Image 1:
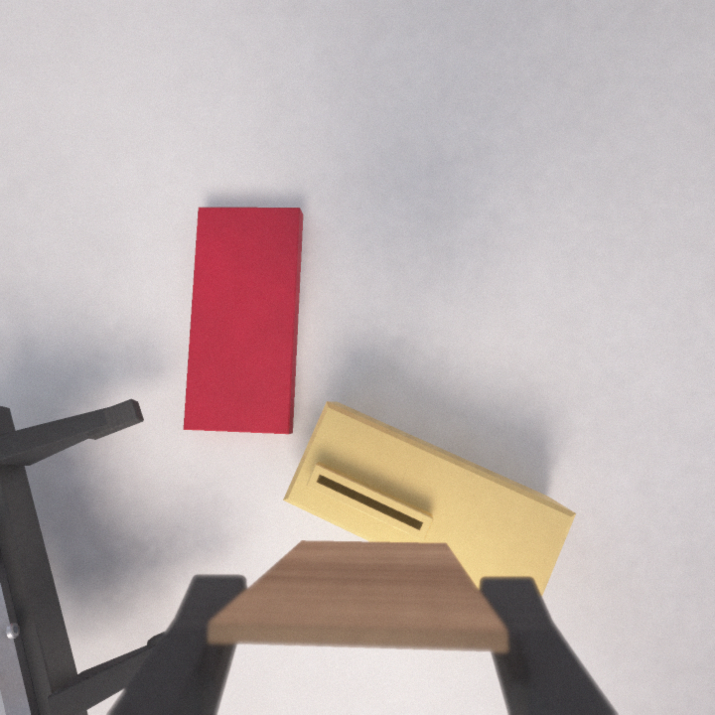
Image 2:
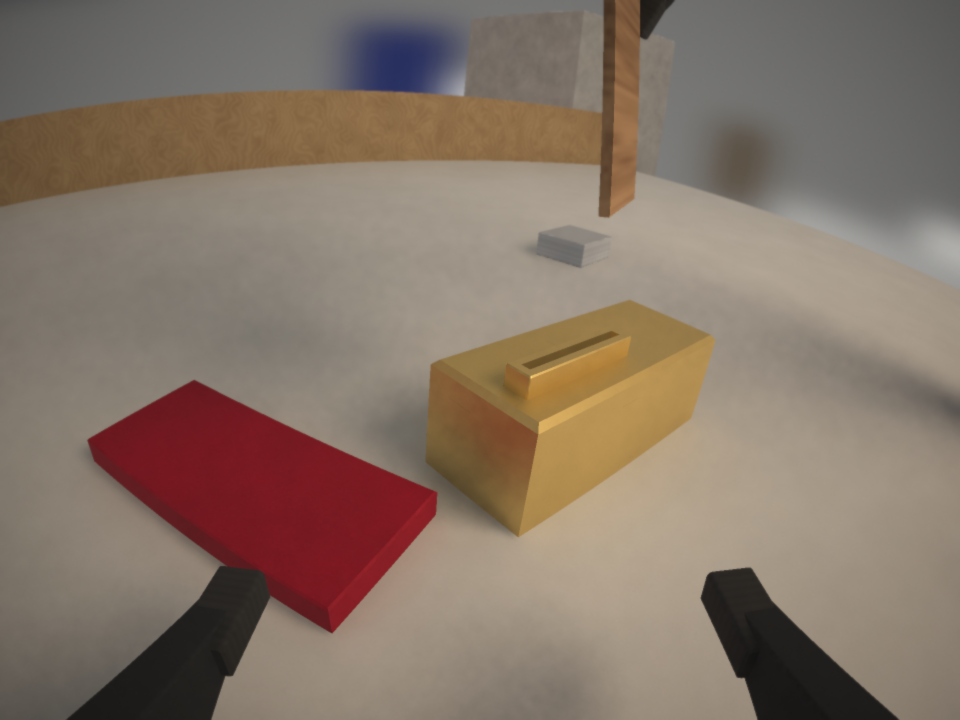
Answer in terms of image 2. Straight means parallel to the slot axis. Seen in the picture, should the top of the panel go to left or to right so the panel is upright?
right
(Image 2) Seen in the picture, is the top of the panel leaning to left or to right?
left
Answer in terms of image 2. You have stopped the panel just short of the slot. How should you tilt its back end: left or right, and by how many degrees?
Right, 6°
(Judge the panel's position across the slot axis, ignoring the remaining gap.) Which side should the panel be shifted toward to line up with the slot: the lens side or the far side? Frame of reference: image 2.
the lens side
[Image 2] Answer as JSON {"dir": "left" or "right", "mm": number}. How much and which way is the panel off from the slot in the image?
{"dir": "right", "mm": 4.7}
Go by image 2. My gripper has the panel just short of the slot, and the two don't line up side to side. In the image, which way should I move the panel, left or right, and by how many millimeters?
Left, 4.7 mm
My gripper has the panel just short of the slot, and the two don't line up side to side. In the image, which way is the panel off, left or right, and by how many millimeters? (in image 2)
Right, 4.7 mm
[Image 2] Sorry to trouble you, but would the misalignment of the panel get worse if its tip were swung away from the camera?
No
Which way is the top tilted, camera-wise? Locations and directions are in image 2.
Away from the camera.
